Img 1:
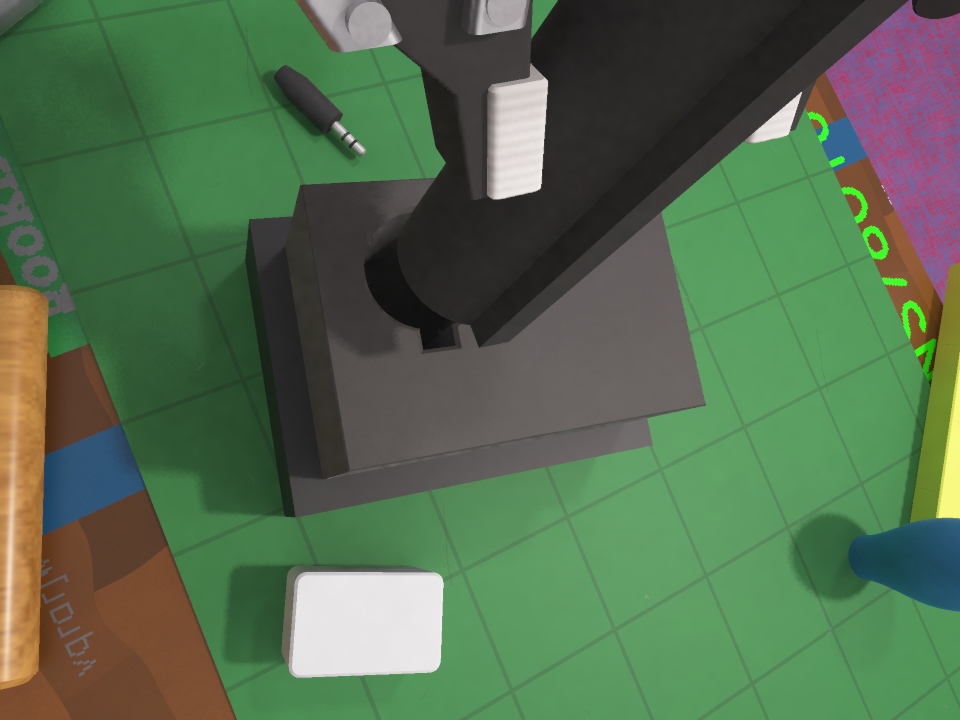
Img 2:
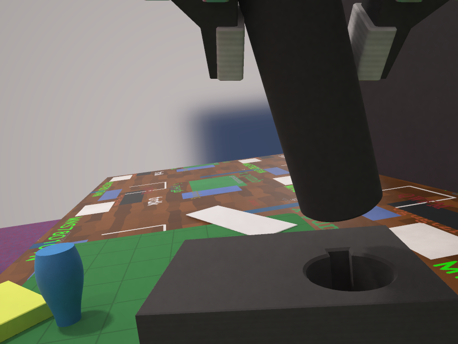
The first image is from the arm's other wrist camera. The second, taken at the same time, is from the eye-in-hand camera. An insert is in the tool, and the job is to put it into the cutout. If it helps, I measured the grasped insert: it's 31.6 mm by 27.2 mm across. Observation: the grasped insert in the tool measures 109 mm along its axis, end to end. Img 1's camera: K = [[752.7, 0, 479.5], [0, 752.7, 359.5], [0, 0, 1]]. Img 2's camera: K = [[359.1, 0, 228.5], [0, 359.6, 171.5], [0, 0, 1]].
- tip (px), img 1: (459, 266)
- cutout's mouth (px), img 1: (426, 268)
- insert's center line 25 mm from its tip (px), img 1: (521, 195)
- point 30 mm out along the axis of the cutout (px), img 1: (466, 221)
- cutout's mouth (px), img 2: (348, 269)
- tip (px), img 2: (340, 202)
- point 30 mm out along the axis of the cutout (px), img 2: (342, 180)
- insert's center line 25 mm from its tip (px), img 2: (322, 133)
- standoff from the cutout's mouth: 21 mm
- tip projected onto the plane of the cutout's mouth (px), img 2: (344, 261)
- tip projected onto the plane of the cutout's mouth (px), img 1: (431, 294)

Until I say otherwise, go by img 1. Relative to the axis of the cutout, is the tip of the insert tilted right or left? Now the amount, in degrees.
9° left

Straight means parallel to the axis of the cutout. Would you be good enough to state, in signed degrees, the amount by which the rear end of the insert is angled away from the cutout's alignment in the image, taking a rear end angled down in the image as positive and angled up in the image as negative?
-13°

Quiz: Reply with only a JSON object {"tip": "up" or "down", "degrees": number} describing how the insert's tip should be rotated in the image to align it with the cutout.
{"tip": "up", "degrees": 13}

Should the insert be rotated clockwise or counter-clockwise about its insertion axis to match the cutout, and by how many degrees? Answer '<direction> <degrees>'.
clockwise 6

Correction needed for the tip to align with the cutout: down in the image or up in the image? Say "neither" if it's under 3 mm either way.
up
